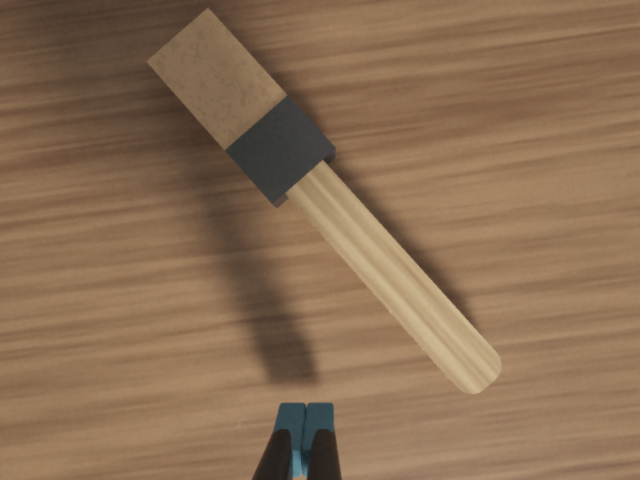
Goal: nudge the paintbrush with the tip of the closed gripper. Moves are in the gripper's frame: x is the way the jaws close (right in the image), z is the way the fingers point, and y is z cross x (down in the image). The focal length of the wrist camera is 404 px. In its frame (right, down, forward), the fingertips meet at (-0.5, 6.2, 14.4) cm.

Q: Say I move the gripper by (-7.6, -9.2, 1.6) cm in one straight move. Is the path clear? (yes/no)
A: yes

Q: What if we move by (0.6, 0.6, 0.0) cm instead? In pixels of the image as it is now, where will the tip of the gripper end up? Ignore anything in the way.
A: (324, 429)

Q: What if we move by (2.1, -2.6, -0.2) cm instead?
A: (364, 346)
